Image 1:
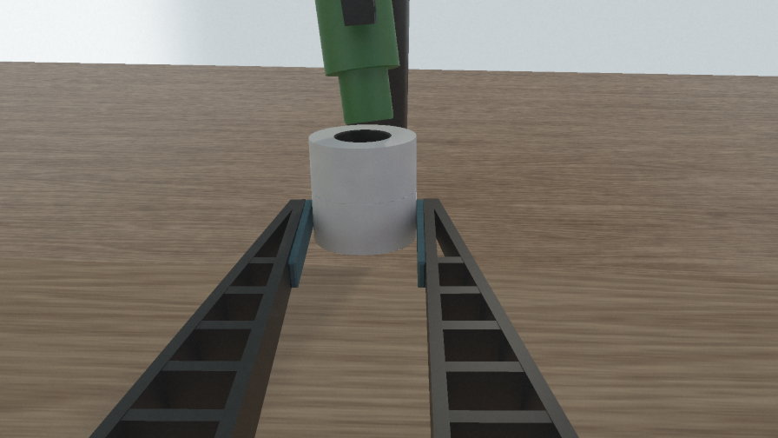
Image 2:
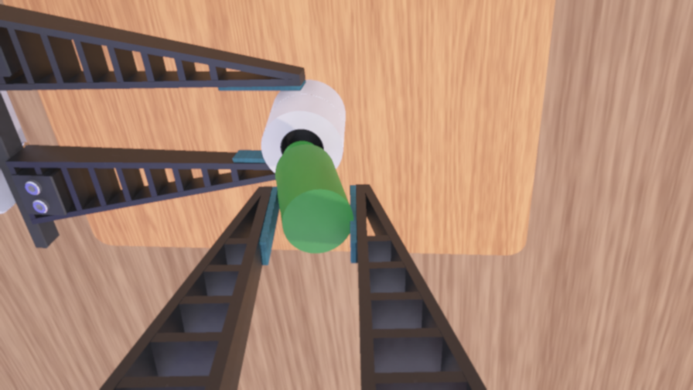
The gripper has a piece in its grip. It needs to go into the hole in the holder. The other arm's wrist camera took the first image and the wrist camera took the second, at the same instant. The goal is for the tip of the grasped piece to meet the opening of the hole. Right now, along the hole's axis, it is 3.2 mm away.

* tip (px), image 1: (369, 121)
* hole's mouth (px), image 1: (362, 135)
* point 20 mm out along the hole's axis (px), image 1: (360, 43)
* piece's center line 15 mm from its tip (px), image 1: (360, 52)
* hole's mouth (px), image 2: (302, 148)
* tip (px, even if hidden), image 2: (301, 158)
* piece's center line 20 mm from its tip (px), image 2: (308, 185)
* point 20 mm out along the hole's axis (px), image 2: (295, 183)
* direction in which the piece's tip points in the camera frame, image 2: [-0.16, -0.41, 0.90]
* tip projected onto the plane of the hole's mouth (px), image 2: (302, 153)
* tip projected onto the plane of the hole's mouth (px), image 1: (369, 135)
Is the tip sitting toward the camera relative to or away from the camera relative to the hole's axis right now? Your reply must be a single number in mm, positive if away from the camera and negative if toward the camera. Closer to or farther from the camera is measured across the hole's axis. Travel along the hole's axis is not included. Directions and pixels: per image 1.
-0.1
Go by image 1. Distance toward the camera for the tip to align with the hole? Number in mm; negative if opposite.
-0.1
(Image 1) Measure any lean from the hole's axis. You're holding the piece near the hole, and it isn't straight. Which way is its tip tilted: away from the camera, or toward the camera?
toward
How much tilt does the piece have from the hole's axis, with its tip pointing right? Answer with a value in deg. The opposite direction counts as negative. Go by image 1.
6
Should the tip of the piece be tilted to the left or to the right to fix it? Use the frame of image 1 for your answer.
The tip should be tilted to the left.
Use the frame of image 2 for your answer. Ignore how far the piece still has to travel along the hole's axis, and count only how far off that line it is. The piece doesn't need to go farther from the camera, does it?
No, it doesn't.
